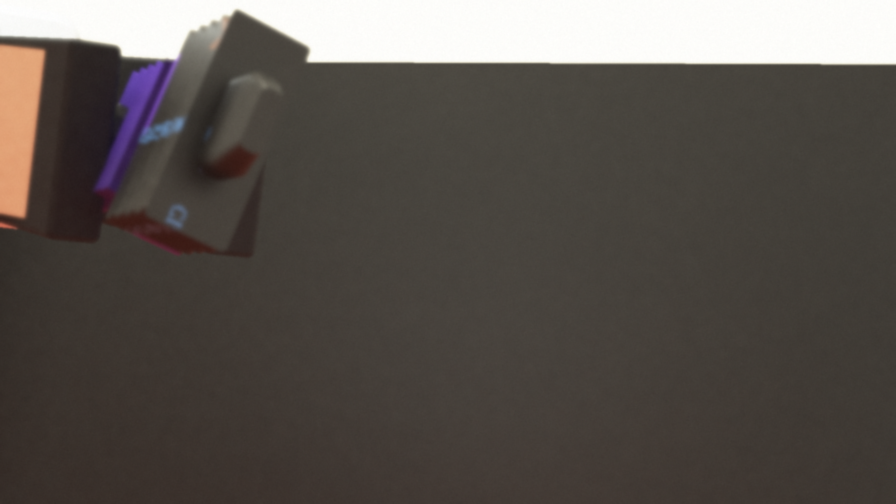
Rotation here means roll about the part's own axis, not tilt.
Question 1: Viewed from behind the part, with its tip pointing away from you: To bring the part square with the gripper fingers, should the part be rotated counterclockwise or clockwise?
clockwise
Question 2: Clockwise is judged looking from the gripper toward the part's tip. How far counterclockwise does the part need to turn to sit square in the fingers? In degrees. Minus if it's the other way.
-20
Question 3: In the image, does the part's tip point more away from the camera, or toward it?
toward
